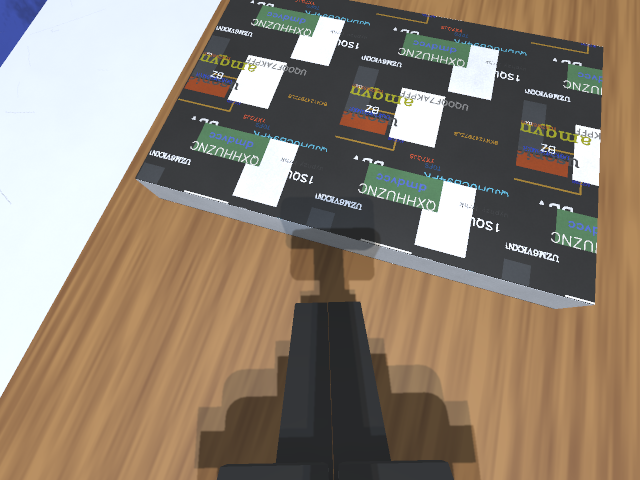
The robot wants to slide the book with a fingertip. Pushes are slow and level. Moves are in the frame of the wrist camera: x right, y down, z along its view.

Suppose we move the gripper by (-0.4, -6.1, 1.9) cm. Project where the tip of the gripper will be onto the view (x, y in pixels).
(319, 186)

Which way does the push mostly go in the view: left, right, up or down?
up

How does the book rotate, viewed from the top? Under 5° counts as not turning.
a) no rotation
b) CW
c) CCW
b
